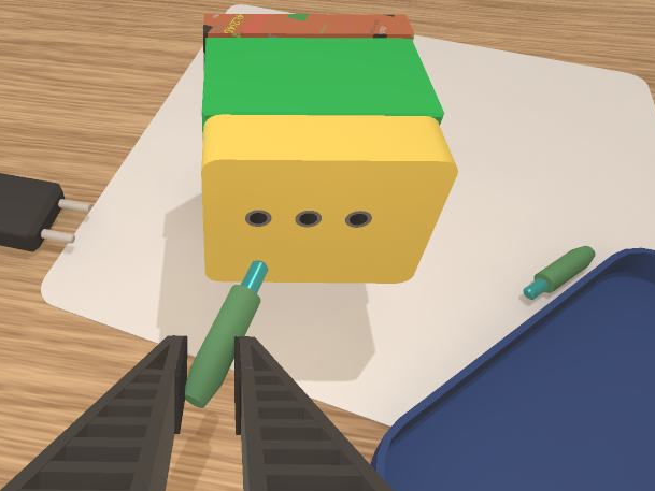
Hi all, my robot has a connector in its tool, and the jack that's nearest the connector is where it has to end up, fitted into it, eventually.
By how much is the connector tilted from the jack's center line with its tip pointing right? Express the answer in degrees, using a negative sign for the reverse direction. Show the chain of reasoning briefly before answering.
Tip at [261, 264]
30 mm back along its center line: [217, 353]
If it were straight, that would be at [265, 362]
The difference has a component of 48.6 px left
At about 3.76 px/mm, that's 48.6 / 3.76 = 12.9 mm
Its rear end leans asin(12.9 / 30) = 25° that way, so its tip points right
Final answer: 25
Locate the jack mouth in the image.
[258, 218]
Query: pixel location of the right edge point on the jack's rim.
[267, 218]
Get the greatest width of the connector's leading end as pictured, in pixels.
13
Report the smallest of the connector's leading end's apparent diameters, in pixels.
6
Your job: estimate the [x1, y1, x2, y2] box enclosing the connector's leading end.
[255, 260, 266, 268]
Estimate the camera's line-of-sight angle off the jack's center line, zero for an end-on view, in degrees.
52
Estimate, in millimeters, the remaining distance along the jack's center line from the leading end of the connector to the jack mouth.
17.6 mm
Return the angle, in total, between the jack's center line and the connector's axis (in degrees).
26
